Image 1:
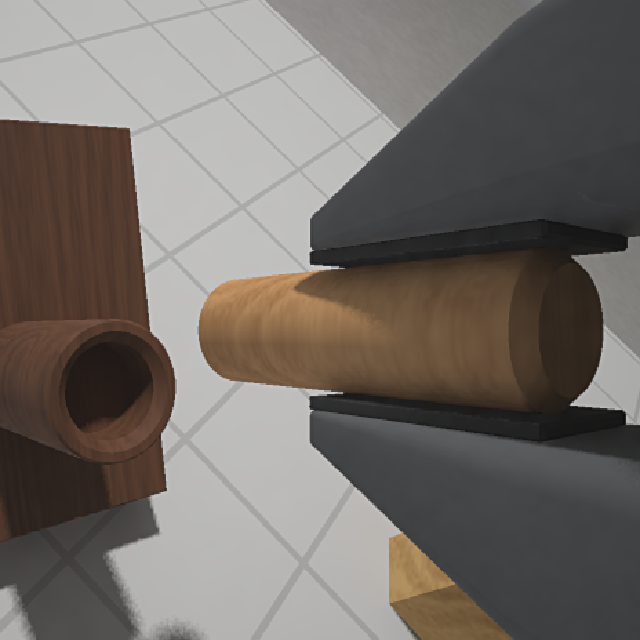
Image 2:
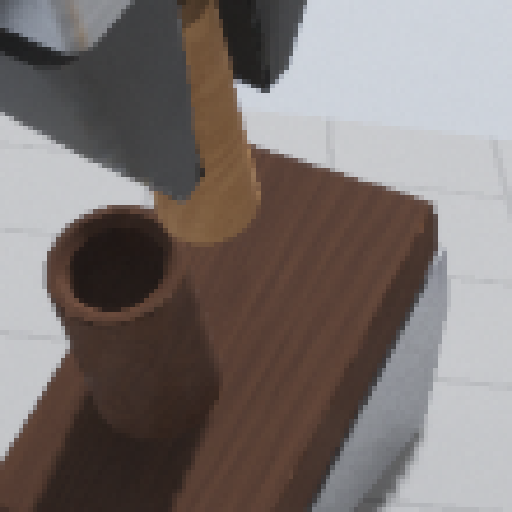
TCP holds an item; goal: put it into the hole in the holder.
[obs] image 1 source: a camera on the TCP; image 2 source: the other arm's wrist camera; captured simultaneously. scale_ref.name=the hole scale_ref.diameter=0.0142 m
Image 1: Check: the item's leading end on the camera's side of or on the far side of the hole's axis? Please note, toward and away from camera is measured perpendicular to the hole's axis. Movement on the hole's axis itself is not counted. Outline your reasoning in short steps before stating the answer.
Image 1: tip at (232, 330), hole at (116, 391)
Image 2: tip at (210, 207), hole at (114, 262)
Let g be the gap along the axis, d the offset away from image 1's camera, and s the offset downward in image 1
s ≈ -9.8 mm
In image 1 it looks 14.3 mm out along the axis: 0.47 g + 0.88 d + 0.1 s = 14.3
In image 2 it looks 2.6 mm out along the axis: 0.58 g - 0.68 d - 0.44 s = 2.6
Solving: g = 10.7 mm, d = 11.6 mm
Answer: far side
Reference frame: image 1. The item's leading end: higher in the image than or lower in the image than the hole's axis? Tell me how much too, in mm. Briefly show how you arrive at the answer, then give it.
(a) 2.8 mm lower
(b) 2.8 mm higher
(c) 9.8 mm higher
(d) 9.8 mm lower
Tip at (232, 330), hole at (116, 391)
Gap along the axis ≈ 10.8 mm
Pushed straight in, it lands at (189, 330)
Its miss has a component of 66.6 px up in the image
Scale that way ≈ 6.81 px/mm
Offset = 66.6 / 6.81 = 9.8 mm
Answer: c
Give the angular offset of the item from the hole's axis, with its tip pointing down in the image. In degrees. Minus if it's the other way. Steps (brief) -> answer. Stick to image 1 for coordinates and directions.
Tip at (232, 330)
30 mm back along its center line: (419, 330)
If it were straight, that would be at (419, 330)
The difference has a component of 0.1 px down in the image
At about 10.01 px/mm, that's 0.1 / 10.01 = 0.0 mm
Its back end leans asin(0.0 / 30) = 0° that way
Answer: 0
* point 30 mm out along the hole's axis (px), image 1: (253, 415)
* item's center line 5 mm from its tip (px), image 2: (204, 185)
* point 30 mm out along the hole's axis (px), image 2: (67, 133)
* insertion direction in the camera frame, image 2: [0.18, 0.48, 0.86]
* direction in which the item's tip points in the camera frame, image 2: [0.18, 0.48, 0.86]
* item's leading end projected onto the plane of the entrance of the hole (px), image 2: (221, 251)
